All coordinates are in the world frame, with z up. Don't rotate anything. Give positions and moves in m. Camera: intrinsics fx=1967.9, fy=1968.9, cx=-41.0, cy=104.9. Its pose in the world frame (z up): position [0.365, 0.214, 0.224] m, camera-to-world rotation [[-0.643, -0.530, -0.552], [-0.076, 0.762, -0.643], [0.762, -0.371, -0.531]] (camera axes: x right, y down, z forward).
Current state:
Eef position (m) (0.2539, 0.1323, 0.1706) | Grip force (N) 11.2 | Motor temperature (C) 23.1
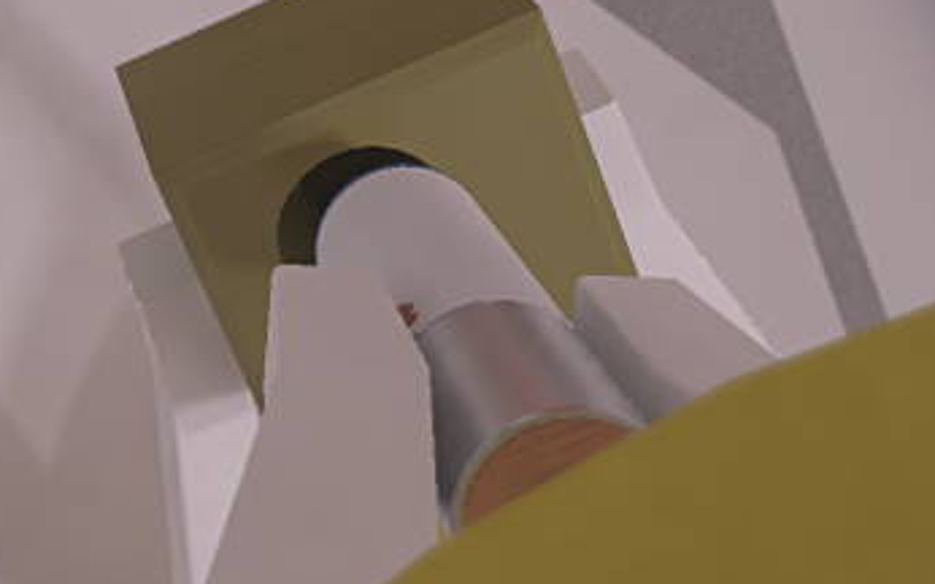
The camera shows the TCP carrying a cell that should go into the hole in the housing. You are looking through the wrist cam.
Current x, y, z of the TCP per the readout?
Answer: (0.2539, 0.1323, 0.1706)
